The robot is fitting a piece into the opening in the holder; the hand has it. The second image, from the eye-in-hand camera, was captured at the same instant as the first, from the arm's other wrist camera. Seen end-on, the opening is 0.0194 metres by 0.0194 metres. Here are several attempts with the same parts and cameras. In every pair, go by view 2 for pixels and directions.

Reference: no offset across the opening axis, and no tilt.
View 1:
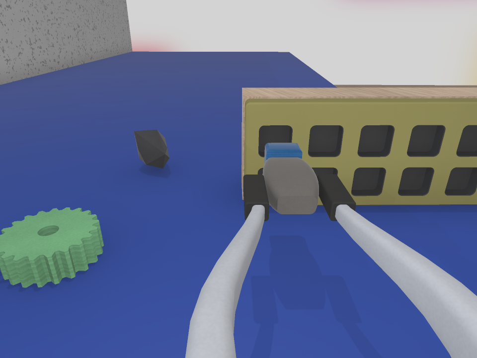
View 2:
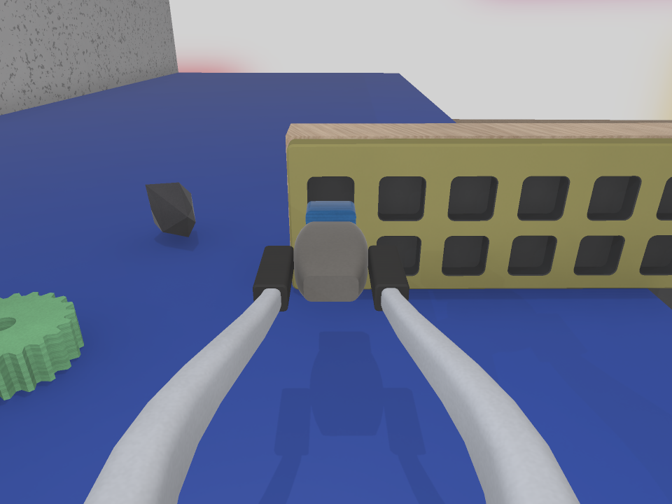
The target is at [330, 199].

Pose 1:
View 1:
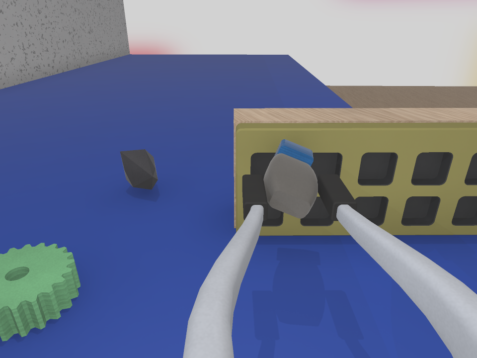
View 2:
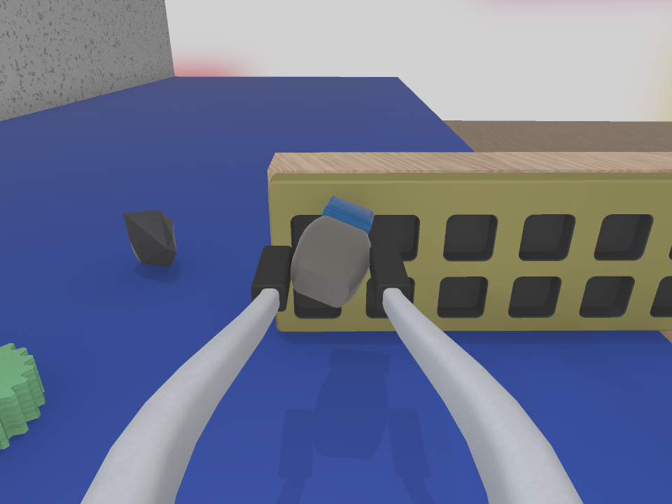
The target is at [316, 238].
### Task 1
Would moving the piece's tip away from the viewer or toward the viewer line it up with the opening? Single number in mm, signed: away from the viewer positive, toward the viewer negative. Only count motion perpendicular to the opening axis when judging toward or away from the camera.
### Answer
9
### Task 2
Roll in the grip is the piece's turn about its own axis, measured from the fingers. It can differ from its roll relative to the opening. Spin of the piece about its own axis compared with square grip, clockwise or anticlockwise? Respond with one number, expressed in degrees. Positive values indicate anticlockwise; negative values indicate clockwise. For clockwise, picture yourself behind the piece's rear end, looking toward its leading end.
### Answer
-20
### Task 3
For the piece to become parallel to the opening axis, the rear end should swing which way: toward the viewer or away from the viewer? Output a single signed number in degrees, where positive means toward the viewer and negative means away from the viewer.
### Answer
0

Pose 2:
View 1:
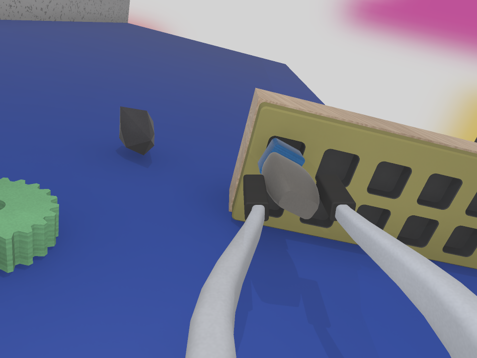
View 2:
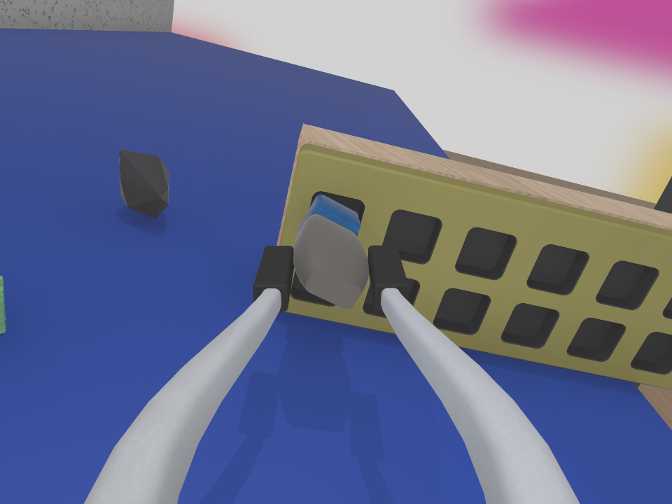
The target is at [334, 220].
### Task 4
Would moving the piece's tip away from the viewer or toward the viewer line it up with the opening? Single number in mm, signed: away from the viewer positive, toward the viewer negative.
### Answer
-1
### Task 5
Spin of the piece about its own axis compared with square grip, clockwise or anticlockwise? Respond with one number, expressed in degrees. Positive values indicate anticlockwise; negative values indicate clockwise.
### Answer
-29
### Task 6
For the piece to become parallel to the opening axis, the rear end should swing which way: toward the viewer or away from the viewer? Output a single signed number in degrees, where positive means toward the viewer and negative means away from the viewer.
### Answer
0

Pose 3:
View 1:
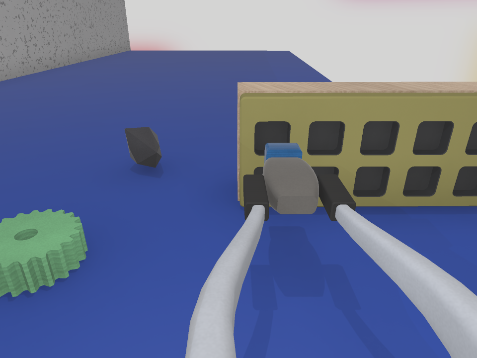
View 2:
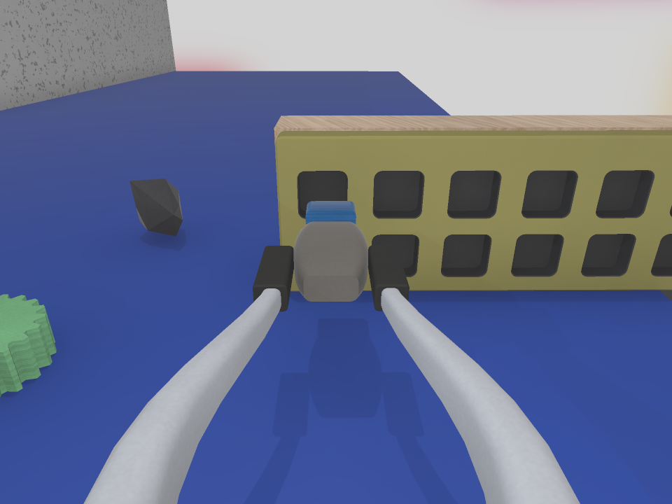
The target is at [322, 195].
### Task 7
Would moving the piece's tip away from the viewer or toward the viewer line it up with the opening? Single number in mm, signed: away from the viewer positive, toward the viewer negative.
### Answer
-6
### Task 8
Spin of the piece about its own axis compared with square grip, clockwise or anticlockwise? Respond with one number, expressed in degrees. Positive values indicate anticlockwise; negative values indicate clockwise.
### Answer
0
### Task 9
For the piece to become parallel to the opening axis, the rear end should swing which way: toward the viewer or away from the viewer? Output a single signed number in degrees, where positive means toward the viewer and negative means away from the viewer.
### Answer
0

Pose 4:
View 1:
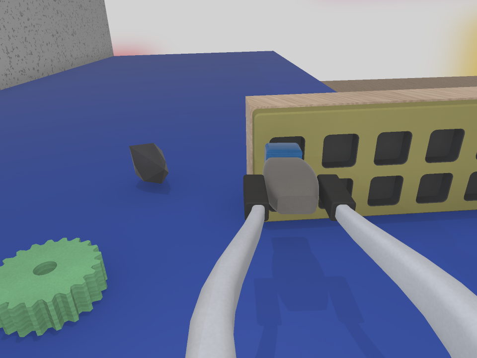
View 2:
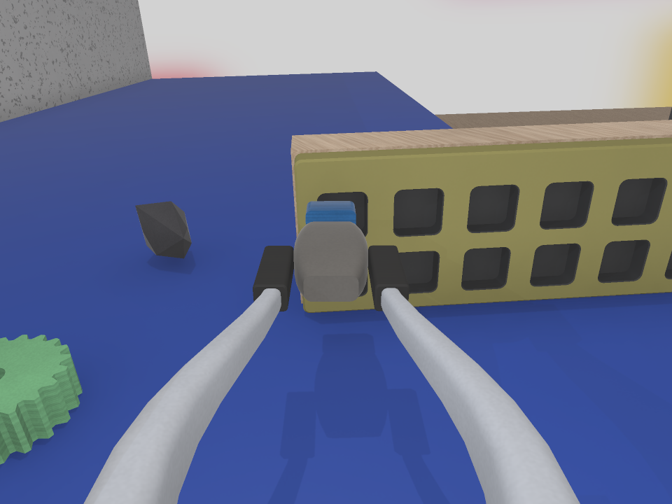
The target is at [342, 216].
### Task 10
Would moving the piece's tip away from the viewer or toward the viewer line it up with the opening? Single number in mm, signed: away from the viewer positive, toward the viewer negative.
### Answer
3
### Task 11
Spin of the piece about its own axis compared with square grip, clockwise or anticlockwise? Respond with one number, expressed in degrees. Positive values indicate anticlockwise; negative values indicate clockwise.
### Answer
0
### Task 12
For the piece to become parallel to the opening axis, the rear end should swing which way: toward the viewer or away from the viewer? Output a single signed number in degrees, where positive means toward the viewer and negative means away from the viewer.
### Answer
-1

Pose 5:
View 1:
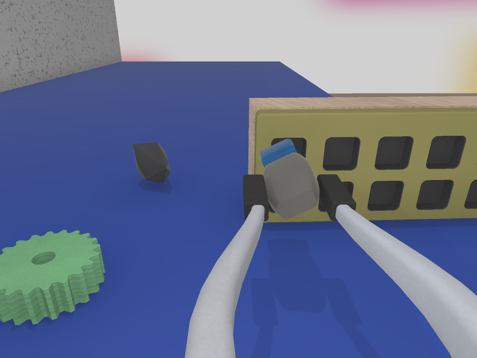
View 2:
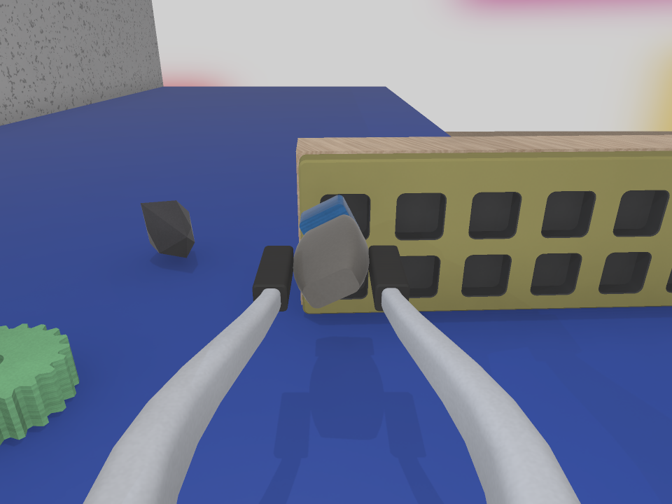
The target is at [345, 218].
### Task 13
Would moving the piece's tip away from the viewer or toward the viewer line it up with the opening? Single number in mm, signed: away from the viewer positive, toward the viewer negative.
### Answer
3
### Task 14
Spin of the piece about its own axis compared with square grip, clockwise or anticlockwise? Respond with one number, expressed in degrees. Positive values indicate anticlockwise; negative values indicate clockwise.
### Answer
27
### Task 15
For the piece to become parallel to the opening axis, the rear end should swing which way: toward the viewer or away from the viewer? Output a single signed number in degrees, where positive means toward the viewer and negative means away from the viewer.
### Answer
1
